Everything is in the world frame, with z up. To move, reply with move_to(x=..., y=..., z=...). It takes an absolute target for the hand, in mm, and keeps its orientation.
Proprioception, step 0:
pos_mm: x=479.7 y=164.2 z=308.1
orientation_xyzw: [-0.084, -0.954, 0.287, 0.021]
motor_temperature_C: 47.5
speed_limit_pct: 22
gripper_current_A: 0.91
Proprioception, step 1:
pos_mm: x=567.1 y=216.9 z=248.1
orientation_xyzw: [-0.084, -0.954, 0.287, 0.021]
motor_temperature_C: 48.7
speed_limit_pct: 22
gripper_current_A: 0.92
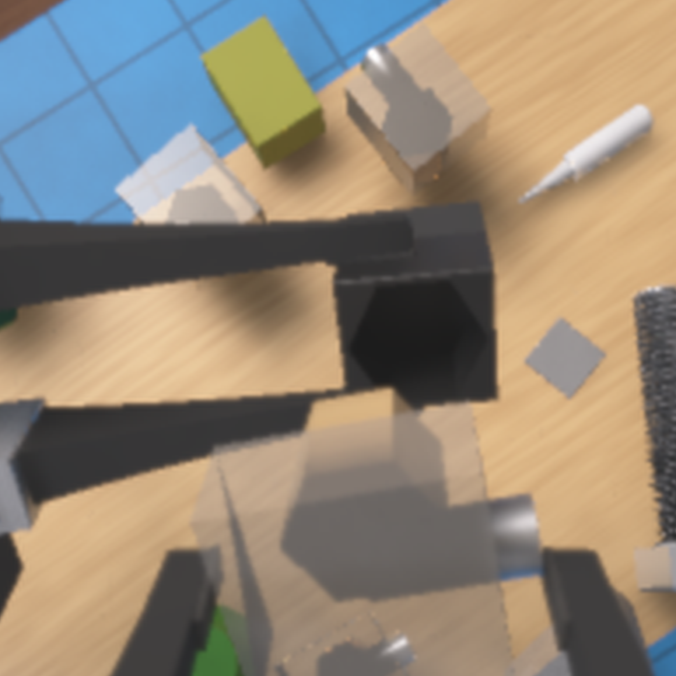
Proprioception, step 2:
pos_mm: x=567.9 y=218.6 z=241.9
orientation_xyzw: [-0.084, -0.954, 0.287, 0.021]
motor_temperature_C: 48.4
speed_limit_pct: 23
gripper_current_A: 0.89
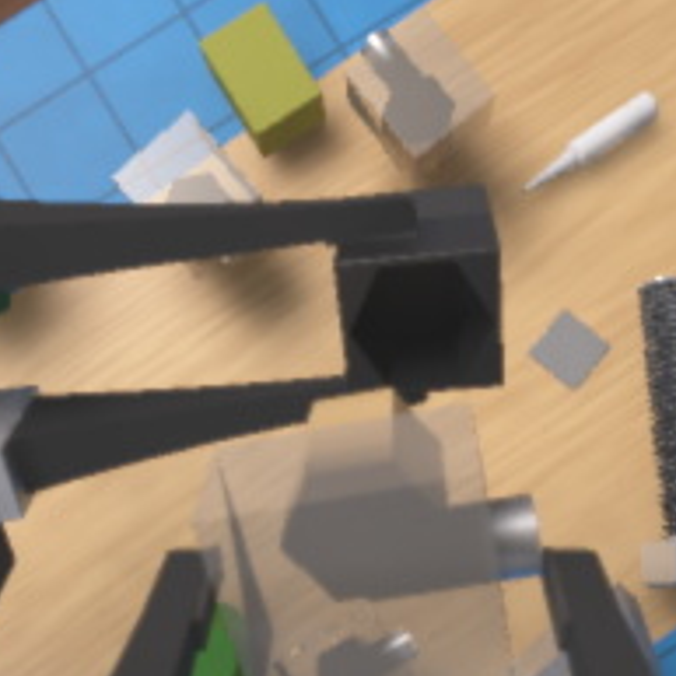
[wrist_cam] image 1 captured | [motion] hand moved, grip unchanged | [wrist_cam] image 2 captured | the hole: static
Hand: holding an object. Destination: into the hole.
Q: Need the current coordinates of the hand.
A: x=567.9 y=218.6 z=241.9

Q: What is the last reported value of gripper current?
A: 0.89 A

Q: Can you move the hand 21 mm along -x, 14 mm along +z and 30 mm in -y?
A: move_to(x=546.9, y=188.6, z=255.9)
